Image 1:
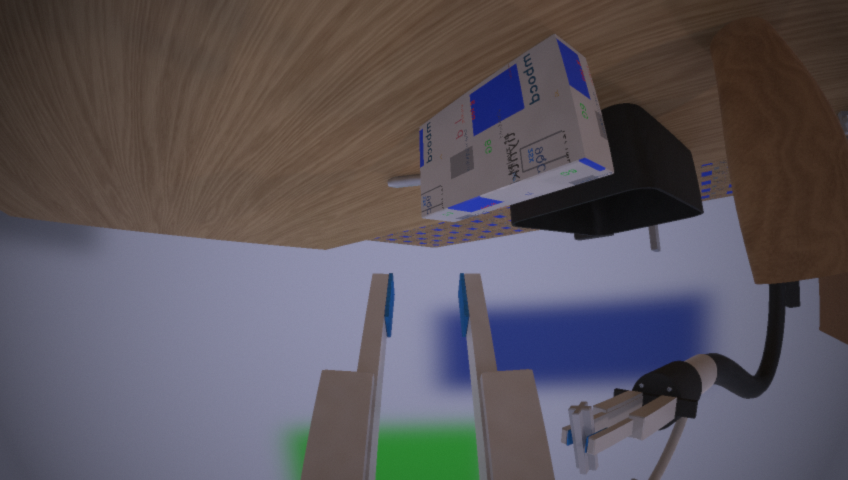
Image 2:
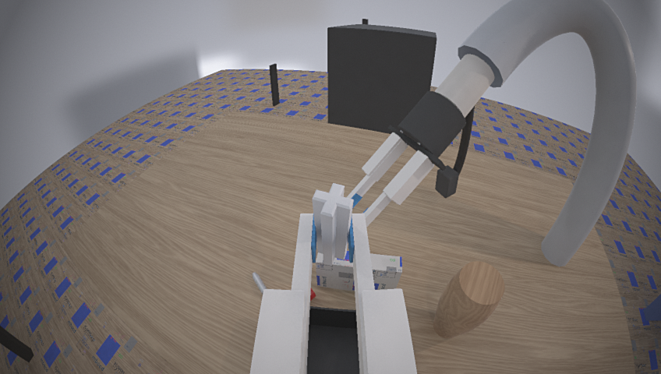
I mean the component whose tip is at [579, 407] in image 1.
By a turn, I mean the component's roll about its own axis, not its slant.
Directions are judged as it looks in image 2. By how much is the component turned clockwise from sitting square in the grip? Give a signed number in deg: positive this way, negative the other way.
18
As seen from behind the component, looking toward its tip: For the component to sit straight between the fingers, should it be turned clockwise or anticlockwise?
Anticlockwise
